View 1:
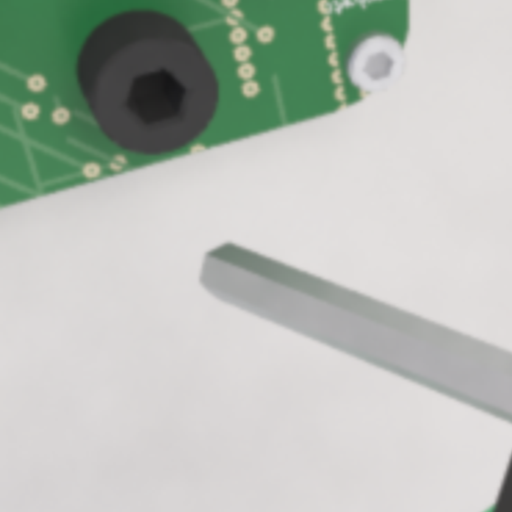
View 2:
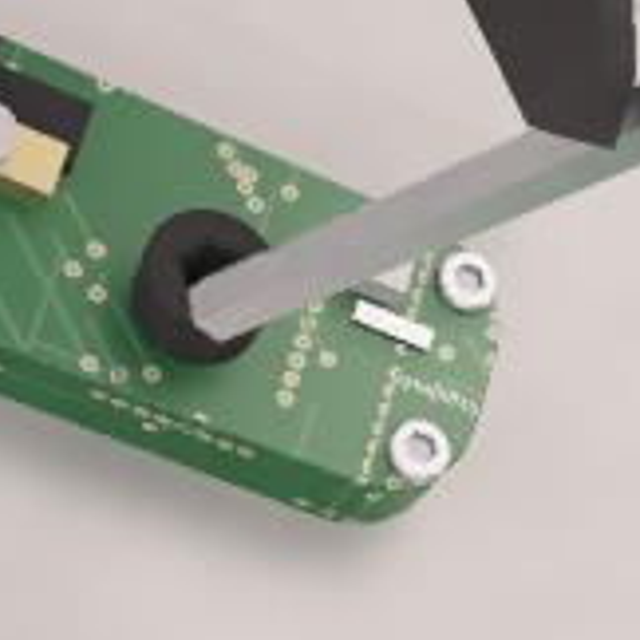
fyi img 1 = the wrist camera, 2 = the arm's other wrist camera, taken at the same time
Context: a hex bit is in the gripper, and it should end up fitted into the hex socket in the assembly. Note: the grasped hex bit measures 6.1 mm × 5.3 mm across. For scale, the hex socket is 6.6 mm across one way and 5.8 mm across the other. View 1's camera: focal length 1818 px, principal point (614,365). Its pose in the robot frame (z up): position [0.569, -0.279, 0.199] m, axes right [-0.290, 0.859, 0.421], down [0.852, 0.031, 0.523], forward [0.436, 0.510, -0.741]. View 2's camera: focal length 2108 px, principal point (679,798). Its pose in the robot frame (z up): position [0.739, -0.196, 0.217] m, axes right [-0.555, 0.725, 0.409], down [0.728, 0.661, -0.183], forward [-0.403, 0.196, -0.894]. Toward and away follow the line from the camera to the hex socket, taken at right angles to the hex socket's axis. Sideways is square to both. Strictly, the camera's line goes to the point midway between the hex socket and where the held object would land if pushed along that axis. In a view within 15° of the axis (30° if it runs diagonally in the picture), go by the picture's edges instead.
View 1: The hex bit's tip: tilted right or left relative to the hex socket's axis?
Left
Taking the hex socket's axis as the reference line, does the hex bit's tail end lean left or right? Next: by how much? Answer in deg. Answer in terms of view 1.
Right, 25 degrees
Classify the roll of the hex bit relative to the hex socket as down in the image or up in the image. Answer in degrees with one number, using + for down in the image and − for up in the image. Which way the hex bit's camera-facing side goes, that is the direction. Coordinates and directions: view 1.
-2
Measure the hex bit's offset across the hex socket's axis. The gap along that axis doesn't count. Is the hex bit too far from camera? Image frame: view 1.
Yes
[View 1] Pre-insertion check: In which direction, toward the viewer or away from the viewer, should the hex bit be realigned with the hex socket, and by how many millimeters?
Toward the viewer, 11.7 mm
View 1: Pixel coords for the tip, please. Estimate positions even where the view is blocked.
(219,269)
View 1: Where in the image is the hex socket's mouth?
(157,98)
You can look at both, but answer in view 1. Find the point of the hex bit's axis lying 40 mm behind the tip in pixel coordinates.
(493,380)
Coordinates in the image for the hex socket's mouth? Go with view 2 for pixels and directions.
(213,271)
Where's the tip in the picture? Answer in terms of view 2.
(212,310)
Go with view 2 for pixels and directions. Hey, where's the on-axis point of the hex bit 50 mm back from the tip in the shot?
(618,132)
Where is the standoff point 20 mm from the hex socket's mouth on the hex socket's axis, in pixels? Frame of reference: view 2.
(260,181)
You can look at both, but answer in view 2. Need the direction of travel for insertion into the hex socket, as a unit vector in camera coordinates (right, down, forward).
[-0.41, 0.18, 0.89]
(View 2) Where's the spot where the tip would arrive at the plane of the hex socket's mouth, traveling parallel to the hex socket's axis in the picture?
(176,376)
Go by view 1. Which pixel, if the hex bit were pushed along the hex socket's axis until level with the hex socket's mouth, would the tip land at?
(180,196)
